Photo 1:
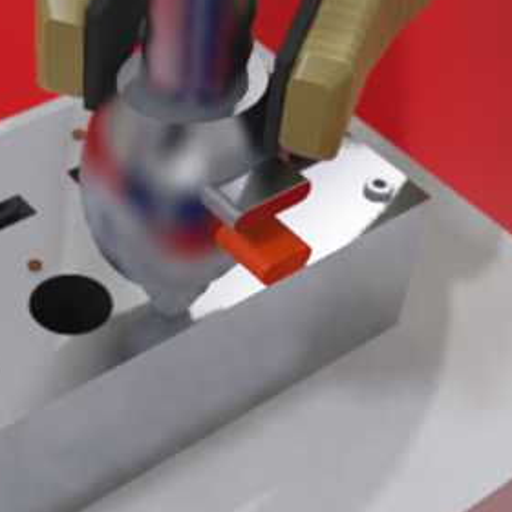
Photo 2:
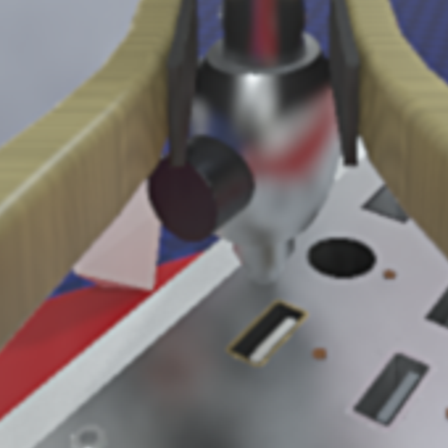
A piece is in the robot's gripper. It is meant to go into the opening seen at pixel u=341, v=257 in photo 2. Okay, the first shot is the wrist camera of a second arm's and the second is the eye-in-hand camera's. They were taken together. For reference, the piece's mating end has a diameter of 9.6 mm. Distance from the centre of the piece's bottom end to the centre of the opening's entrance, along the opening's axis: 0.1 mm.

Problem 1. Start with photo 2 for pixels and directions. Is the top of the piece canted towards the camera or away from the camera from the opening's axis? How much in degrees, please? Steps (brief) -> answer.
If it were straight, the piece would be seen about 55° from end-on
It's seen about 55° from end-on
Its top leans 55 - 55 = 0°
So: 0°
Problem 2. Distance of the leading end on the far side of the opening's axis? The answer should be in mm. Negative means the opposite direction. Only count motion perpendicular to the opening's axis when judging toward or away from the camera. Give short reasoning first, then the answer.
Photo 2: leading end at (263, 275), opening at (341, 257)
Photo 1: leading end at (171, 303), opening at (70, 303)
Let g be the gap along the axis, d the offset away from photo 2's camera, and s the offset to the right in photo 2
s ≈ -11.9 mm
In photo 2 it looks -3.2 mm out along the axis: 0.83 g + 0.56 d + 0.02 s = -3.2
In photo 1 it looks 0.3 mm out along the axis: 0.69 g - 0.67 d + 0.28 s = 0.3
Solving: g = 0.1 mm, d = -5.4 mm
So: -5.4
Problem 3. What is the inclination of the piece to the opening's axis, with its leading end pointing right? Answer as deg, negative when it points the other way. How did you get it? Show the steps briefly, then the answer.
Leading end at (263, 275)
30 mm back along its center line: (263, 91)
If it were straight, that would be at (263, 91)
The difference has a component of 0.0 px right
At about 6.91 px/mm, that's 0.0 / 6.91 = 0.0 mm
Its top leans asin(0.0 / 30) = 0° that way
So: 0
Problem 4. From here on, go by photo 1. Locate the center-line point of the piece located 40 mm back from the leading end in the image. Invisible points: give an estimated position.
(195, 51)
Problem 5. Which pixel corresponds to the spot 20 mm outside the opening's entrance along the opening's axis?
(73, 188)
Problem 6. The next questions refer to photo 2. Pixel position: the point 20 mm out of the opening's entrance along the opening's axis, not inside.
(343, 139)
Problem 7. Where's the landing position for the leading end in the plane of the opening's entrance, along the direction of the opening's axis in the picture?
(263, 276)
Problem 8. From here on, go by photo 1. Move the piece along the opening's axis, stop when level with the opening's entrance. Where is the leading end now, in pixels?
(171, 304)
